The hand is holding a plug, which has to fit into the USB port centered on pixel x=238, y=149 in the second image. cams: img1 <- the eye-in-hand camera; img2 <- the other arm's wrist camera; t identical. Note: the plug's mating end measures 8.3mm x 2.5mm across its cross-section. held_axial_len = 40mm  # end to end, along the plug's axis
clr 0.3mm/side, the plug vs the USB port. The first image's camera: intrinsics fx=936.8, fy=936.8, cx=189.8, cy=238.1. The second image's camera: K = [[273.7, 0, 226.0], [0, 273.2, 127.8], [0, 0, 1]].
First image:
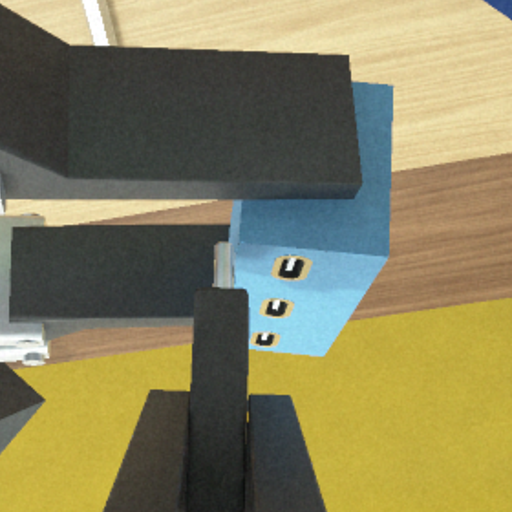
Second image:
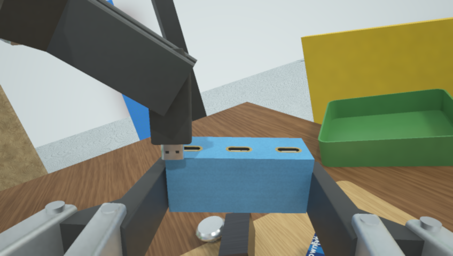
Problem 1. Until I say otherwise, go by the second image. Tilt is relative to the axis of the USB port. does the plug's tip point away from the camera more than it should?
no
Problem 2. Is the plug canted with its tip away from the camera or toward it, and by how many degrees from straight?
Tip toward the camera, 3°
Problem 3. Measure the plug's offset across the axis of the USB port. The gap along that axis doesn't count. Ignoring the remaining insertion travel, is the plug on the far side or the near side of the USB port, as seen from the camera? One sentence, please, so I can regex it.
It is on the near side.
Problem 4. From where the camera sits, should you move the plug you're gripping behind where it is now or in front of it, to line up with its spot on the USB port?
Behind
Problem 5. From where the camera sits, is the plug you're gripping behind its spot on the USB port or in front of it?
In front
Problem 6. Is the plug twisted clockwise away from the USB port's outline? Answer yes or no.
No
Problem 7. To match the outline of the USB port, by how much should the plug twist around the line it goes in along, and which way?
Clockwise, 5°.
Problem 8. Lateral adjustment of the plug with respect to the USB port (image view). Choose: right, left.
Right
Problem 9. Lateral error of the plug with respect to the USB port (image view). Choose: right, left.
Left
